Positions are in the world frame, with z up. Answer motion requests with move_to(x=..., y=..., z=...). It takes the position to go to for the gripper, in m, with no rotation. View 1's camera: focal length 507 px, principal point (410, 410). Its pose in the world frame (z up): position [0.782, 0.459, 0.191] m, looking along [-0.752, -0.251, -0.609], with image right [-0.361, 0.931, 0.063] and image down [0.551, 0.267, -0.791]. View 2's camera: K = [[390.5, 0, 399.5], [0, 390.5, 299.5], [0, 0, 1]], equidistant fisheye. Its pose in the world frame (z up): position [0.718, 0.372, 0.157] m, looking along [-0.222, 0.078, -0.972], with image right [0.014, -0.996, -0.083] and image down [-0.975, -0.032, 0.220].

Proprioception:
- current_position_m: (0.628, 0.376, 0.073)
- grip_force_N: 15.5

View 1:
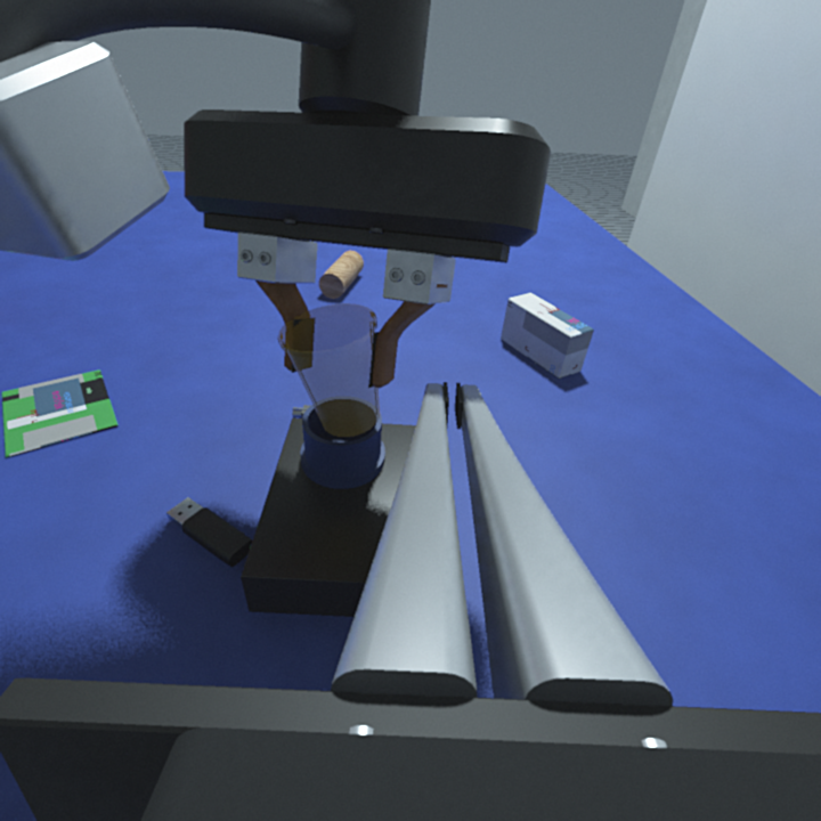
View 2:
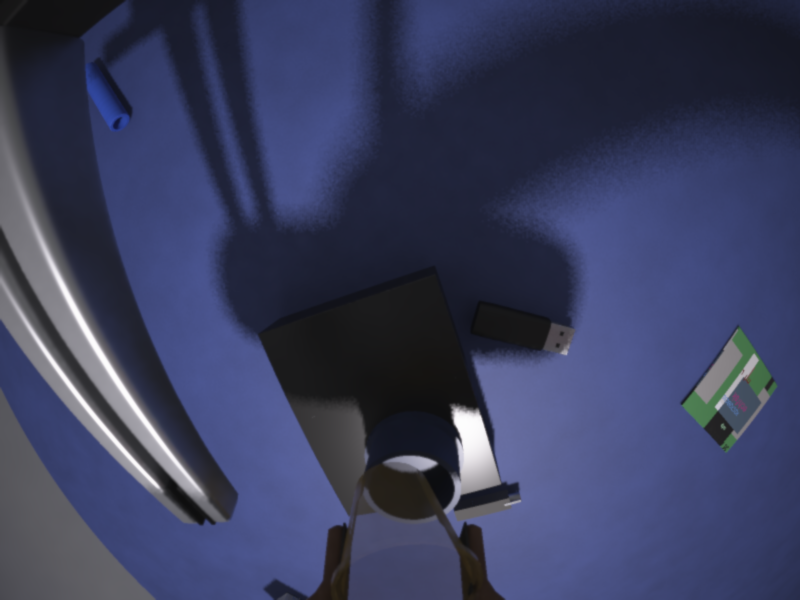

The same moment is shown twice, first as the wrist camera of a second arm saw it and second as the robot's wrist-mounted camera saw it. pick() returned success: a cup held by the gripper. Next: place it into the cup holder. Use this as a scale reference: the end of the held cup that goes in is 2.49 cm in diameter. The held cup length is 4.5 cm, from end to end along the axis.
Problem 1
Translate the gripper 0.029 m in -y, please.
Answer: move_to(x=0.628, y=0.347, z=0.073)

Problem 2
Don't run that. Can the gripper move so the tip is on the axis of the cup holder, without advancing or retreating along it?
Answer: move_to(x=0.625, y=0.370, z=0.073)
